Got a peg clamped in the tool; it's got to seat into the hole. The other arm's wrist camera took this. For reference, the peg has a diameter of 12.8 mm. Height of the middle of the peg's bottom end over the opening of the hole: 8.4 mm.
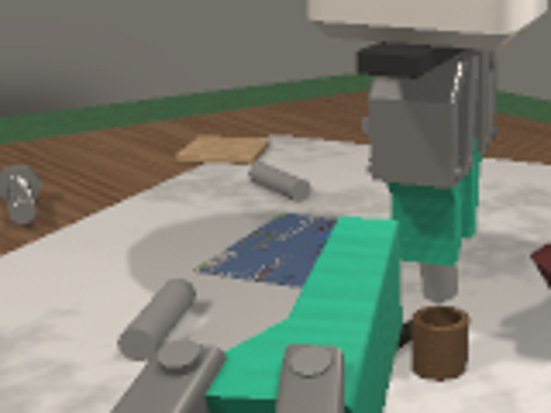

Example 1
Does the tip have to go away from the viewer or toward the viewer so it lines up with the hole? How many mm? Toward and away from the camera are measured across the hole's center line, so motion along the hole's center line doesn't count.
Unclear from this view: probably between 6 mm toward and 6 mm away. I'd look again from closer, or from another side.
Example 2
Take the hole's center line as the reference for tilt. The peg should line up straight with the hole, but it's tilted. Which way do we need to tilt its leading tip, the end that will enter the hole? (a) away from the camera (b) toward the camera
b
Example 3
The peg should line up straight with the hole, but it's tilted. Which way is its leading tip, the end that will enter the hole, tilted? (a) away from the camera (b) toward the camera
a
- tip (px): [440, 291]
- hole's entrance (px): [440, 317]
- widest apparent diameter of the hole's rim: 42 px
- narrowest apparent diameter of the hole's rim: 18 px
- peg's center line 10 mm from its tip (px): [438, 268]
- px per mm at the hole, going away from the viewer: 1.2
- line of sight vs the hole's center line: 64°
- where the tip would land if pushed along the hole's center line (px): [439, 312]
